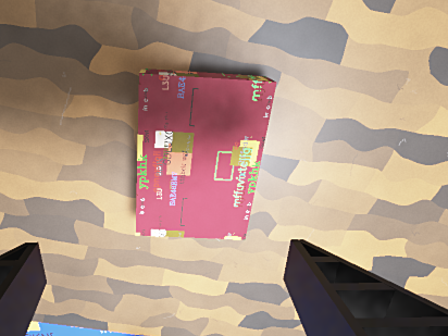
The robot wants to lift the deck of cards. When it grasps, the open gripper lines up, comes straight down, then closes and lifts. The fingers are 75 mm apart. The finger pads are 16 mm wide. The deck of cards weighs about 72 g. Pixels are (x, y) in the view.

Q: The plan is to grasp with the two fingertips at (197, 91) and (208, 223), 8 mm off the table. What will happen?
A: A finger hits the deck of cards on the way in.
